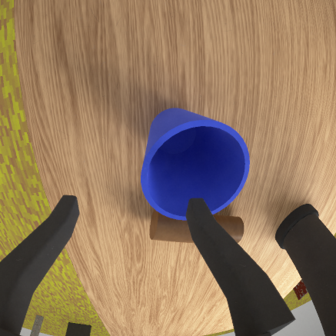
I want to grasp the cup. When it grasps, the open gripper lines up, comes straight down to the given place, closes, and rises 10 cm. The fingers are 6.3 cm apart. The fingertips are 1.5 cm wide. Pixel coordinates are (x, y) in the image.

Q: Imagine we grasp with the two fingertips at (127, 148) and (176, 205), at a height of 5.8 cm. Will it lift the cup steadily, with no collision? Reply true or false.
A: false
